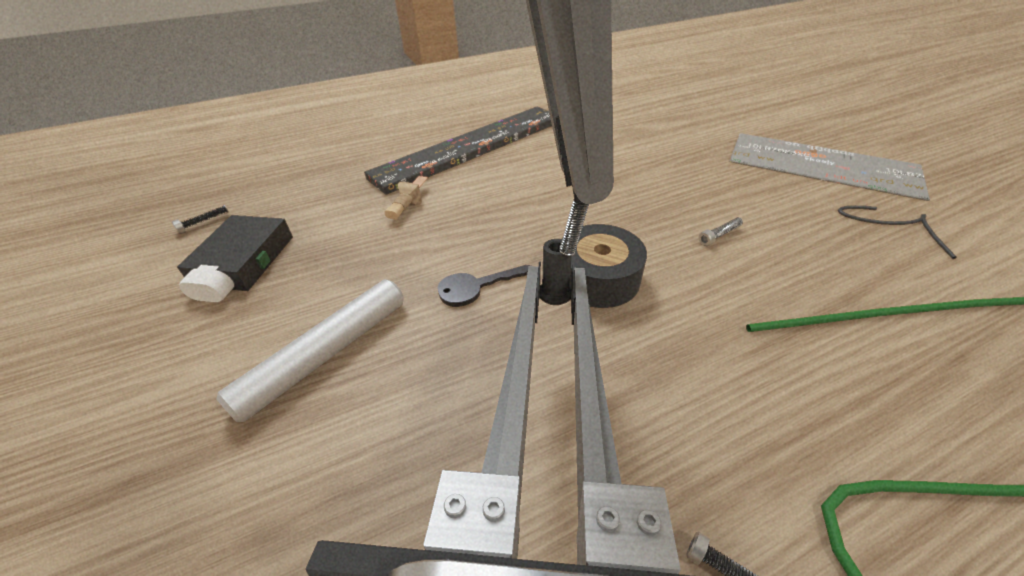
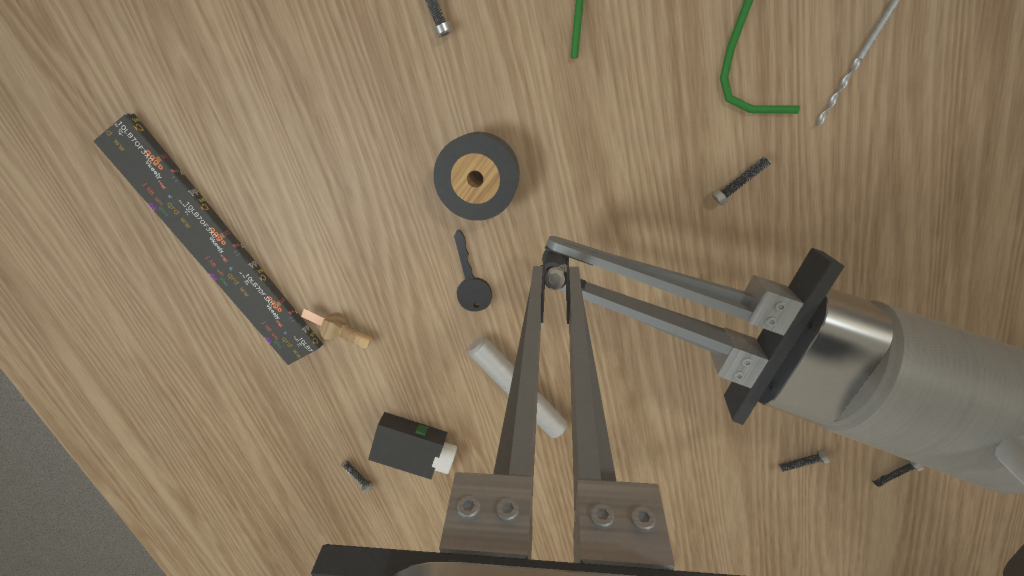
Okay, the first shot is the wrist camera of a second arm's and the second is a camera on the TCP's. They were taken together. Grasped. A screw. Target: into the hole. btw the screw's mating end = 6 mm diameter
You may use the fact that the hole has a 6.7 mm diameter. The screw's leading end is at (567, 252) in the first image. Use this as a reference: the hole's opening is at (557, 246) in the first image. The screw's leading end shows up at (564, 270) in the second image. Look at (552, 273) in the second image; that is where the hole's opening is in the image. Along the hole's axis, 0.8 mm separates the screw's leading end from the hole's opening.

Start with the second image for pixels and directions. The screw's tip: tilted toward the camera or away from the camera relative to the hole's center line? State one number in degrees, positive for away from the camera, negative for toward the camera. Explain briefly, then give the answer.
If it were straight, the screw would be seen about 20° from end-on
It's seen about 9° from end-on
Its rear end leans 20 - 9 = 11° toward the camera, so its tip points away from the camera
Answer: 11

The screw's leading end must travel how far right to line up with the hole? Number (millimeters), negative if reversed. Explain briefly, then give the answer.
Tip at (564, 270), hole at (552, 273)
Gap along the axis ≈ 0.8 mm
Pushed straight in, it lands at (564, 269)
Its miss has a component of 11.1 px right
Scale that way ≈ 2.1 px/mm
Offset = 11.1 / 2.1 = 5.3 mm
Answer: -5.3

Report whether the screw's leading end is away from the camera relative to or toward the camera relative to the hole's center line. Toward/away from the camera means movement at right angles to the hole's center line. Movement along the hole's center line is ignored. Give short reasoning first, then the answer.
The second image: tip at (564, 270), hole at (552, 273)
The first image: tip at (567, 252), hole at (557, 246)
Let g be the gap along the axis, d the offset away from the second image's camera, and s the offset to the right in the second image
s ≈ 5.3 mm
In the second image it looks -2.5 mm out along the axis: 0.35 g + 0.94 d - 0.03 s = -2.5
In the first image it looks -2.0 mm out along the axis: 0.84 g - 0.08 d - 0.54 s = -2.0
Solving: g = 0.8 mm, d = -2.8 mm
Answer: Toward

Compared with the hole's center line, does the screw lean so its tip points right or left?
Right
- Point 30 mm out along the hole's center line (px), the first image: (561, 172)
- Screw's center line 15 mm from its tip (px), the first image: (577, 215)
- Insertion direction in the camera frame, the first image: [0.02, 0.78, 0.63]
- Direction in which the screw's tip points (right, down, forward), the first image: [-0.18, 0.83, 0.52]
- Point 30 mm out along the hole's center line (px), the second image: (546, 297)
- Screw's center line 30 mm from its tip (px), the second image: (555, 278)
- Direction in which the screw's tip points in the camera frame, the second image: [0.23, -0.15, 0.96]
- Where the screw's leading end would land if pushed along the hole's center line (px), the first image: (566, 253)

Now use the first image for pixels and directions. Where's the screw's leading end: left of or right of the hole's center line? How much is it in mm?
Right, 3.6 mm

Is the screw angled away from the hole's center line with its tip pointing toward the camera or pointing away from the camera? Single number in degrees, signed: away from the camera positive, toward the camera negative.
-8
